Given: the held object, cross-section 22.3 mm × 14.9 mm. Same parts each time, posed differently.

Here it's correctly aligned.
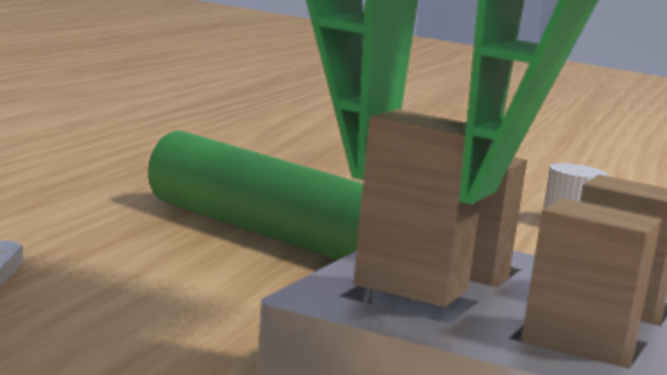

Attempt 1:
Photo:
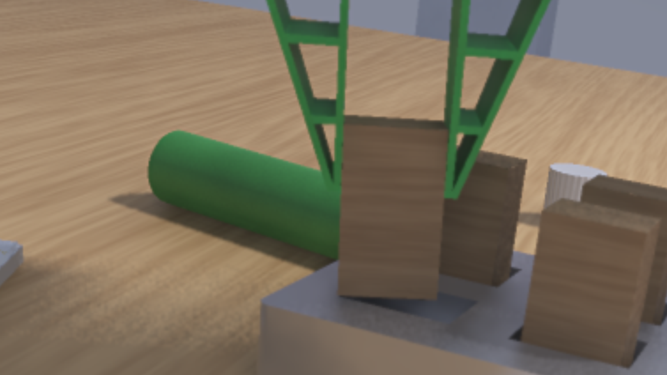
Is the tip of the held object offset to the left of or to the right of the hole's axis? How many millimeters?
5.6 mm left
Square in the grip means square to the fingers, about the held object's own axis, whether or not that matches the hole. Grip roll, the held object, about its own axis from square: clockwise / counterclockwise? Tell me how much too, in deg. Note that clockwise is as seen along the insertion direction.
0 degrees
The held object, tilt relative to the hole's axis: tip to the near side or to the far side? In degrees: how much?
2 degrees to the near side
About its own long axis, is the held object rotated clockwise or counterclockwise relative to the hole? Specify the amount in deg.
25 degrees counterclockwise
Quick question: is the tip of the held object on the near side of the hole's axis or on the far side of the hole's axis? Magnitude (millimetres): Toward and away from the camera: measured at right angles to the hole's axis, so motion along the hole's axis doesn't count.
2.1 mm to the far side
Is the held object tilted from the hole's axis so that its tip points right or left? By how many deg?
3 degrees right
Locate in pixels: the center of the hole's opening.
[409, 299]

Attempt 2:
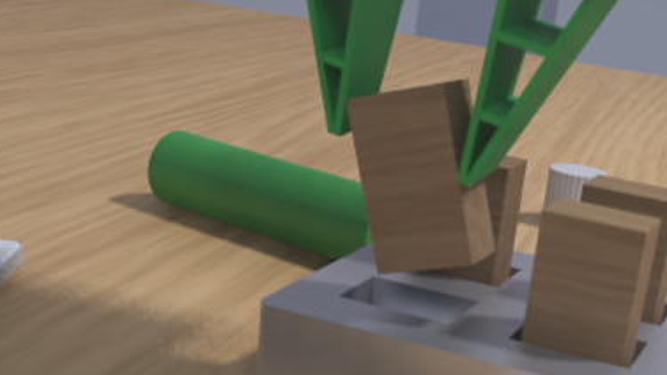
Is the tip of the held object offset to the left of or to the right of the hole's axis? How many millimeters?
5.1 mm right
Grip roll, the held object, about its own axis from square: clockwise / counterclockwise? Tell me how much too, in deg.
1 degree clockwise
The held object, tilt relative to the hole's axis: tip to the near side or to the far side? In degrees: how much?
7 degrees to the near side
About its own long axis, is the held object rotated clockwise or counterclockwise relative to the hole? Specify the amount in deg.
0 degrees
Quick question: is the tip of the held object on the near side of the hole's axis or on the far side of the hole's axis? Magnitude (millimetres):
6.1 mm to the near side
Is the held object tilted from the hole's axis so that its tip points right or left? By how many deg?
17 degrees right
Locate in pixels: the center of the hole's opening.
[409, 299]

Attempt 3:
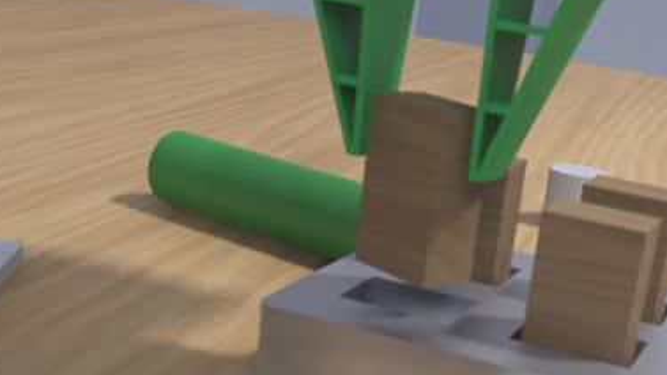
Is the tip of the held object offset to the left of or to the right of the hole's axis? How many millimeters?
0.2 mm left
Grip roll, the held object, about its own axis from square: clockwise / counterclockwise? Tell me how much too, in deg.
23 degrees clockwise
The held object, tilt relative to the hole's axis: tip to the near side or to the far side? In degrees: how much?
0 degrees
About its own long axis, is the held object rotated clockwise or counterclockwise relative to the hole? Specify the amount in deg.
23 degrees clockwise
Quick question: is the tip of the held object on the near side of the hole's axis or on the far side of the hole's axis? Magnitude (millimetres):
0.2 mm to the near side
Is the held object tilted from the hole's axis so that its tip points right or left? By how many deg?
0 degrees
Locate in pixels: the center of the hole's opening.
[409, 299]

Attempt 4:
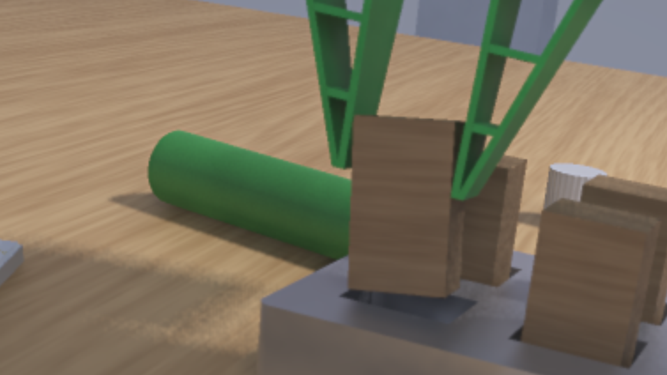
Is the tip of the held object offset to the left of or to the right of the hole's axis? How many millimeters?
1.5 mm left
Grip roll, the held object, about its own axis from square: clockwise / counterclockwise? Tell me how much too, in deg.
1 degree clockwise
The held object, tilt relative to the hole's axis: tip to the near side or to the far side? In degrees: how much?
9 degrees to the near side
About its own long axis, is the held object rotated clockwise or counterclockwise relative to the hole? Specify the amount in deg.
7 degrees counterclockwise
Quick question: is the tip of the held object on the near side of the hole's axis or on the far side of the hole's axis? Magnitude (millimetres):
1.3 mm to the near side
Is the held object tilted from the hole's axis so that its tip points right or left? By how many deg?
4 degrees right
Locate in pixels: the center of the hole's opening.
[409, 299]

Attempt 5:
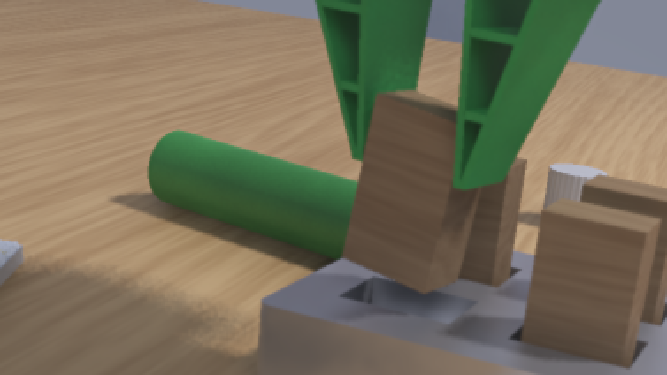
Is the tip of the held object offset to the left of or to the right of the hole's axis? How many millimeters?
3.0 mm left
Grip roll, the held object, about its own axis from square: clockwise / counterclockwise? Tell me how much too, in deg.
4 degrees counterclockwise
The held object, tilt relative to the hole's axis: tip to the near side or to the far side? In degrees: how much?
2 degrees to the far side
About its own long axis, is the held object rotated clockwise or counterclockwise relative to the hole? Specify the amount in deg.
9 degrees clockwise
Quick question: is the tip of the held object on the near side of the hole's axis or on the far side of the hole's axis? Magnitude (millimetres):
1.2 mm to the far side
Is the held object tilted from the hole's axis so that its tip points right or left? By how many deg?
6 degrees left
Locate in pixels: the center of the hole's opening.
[409, 299]
